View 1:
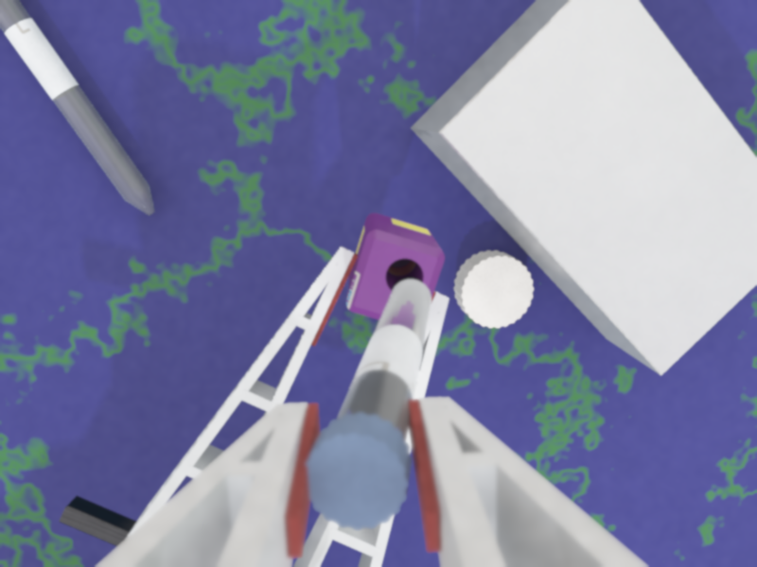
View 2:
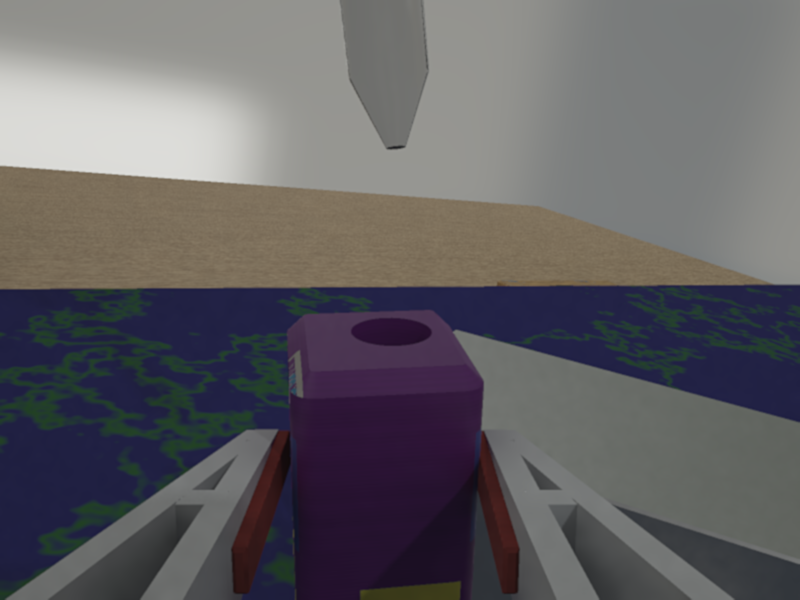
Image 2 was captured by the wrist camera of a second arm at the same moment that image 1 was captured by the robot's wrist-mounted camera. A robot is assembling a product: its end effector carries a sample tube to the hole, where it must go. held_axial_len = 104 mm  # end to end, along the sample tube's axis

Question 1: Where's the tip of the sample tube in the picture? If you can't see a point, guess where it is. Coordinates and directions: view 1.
[413, 290]
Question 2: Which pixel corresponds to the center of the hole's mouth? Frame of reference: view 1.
[404, 277]
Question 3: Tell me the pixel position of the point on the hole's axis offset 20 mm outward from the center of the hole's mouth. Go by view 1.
[408, 291]
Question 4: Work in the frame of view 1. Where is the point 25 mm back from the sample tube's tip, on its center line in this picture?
[405, 315]
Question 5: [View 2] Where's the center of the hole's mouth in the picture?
[391, 331]
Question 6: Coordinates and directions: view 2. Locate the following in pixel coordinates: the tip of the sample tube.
[395, 147]
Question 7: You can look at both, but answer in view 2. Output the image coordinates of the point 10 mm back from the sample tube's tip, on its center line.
[388, 69]
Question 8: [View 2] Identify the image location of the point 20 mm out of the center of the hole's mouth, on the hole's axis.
[393, 189]
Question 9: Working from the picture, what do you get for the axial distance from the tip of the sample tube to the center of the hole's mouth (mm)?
25.3
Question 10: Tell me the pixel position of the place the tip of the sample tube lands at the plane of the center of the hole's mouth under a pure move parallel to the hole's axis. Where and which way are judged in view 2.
[392, 327]
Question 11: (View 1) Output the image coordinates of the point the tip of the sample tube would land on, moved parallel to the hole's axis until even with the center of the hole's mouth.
[407, 272]
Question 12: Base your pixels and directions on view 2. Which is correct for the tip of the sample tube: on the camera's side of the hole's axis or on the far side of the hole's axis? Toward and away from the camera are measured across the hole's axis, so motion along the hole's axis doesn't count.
Far side
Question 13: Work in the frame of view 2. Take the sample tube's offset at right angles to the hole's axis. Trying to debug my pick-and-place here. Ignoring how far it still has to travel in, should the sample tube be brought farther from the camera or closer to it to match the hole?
Closer
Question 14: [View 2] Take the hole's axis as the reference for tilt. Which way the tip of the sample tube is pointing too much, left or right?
It points too much to the right.
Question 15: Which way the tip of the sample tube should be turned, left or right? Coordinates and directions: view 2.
It should be turned to the left.
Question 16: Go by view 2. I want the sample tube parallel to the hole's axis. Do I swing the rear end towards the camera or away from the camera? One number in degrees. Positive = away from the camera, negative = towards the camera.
3.9
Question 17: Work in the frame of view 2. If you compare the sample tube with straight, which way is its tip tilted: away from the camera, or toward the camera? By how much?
Away from the camera, 3.9 degrees
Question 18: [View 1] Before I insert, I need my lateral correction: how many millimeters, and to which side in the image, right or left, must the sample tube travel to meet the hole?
0.9 mm, left
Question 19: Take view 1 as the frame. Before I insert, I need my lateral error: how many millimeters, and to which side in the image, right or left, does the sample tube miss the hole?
0.9 mm, right
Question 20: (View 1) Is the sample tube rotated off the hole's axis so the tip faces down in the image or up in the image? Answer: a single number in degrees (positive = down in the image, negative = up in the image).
-0.5
